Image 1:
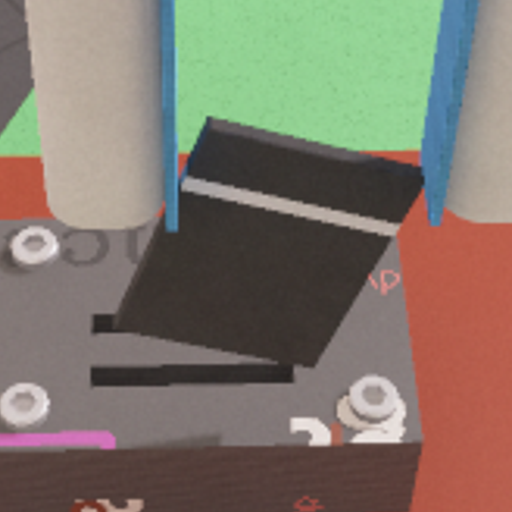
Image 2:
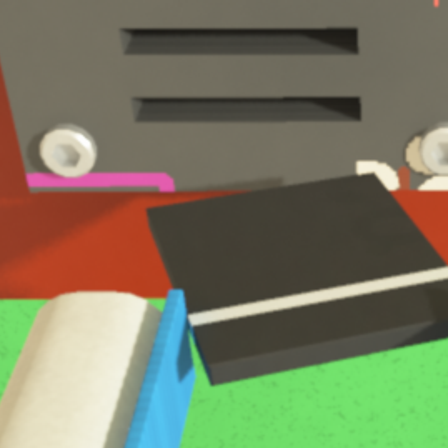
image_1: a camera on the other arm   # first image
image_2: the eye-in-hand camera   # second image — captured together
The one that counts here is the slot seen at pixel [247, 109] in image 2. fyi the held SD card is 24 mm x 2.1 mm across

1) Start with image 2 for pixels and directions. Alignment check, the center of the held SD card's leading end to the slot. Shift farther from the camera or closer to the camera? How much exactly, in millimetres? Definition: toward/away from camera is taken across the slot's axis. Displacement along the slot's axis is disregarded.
closer, 3.1 mm
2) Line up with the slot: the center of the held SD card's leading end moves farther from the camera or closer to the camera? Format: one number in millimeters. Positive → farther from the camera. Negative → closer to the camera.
-3.1
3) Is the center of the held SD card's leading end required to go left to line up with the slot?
yes
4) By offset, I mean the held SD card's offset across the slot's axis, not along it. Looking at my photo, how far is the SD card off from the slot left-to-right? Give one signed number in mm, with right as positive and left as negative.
+3.6 mm
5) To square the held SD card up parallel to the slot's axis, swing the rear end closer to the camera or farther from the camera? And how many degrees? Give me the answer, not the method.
farther, 10.5 degrees
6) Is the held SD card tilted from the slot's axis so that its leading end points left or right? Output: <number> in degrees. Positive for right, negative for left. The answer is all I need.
-17.1
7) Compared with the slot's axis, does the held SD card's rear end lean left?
no
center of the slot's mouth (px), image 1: (192, 374)
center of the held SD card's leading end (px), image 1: (214, 343)
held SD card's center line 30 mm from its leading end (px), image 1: (312, 161)
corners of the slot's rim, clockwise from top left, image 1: (89, 366), (293, 362), (294, 382), (89, 387)
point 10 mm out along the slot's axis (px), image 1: (191, 326)
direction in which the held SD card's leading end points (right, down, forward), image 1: [-0.35, 0.70, 0.62]
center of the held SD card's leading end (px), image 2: (263, 197)
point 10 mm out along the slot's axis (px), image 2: (236, 153)
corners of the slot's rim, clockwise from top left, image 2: (130, 97), (360, 96), (361, 121), (134, 122)
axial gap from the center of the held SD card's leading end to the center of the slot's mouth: 12.1 mm
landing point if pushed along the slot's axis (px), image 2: (274, 142)
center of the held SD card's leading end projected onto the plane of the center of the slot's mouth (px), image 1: (214, 402)
